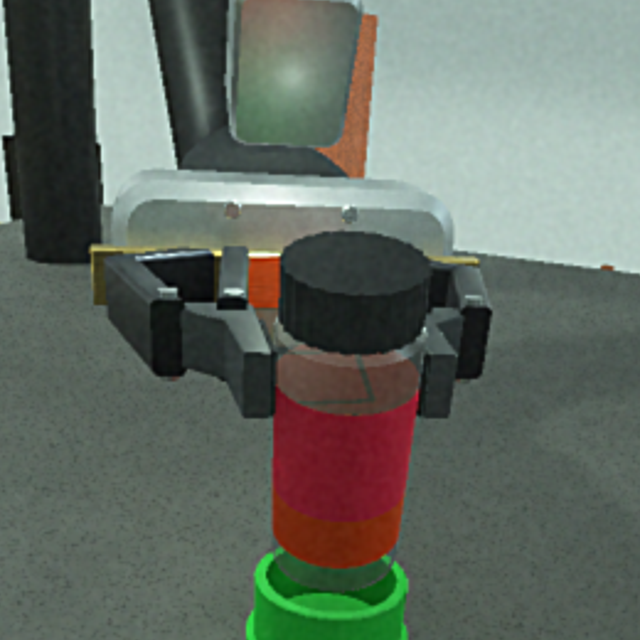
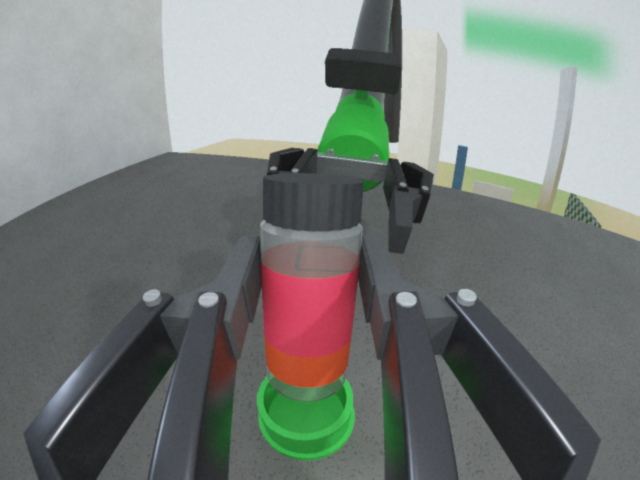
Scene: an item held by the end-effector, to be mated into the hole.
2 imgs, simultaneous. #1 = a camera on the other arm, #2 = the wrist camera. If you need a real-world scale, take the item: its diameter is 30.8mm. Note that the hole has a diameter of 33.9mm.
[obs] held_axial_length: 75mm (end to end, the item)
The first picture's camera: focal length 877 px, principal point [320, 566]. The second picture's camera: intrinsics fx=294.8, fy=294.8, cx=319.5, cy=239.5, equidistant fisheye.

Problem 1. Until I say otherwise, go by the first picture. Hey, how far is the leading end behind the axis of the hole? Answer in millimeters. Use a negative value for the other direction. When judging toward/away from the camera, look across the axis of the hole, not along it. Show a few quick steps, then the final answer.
The first picture: leading end at [333, 554], hole at [331, 575]
The second picture: leading end at [306, 375], hole at [304, 396]
Let g be the gap along the axis, d the offset away from the first picture's camera, and s the offset to the right in the first picture
s ≈ 0.0 mm
In the first picture it looks 5.4 mm out along the axis: 0.86 g + 0.52 d = 5.4
In the second picture it looks 8.3 mm out along the axis: 0.5 g - 0.82 d + 0.27 s = 8.3
Solving: g = 9.1 mm, d = -4.6 mm
Answer: -4.6
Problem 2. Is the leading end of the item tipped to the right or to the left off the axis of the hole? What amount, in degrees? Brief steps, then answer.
Leading end at [333, 554]
50 mm back along its center line: [346, 377]
If it were straight, that would be at [349, 357]
The difference has a component of 1.0 px to the left
At about 4.65 px/mm, that's 1.0 / 4.65 = 0.2 mm
Its top leans asin(0.2 / 50) = 0° that way
Answer: 0°
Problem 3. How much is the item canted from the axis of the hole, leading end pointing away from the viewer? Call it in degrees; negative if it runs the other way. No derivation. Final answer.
12
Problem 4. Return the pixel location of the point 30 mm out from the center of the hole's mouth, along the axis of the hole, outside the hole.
[340, 469]
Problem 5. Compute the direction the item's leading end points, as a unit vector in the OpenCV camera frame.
[-0.05, 0.73, 0.68]
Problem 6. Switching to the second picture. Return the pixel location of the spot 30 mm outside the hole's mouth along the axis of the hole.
[301, 352]
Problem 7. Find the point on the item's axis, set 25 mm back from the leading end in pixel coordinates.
[308, 325]
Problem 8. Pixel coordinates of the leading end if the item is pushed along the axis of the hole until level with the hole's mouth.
[307, 387]
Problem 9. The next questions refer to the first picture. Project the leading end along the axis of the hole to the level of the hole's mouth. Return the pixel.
[330, 585]
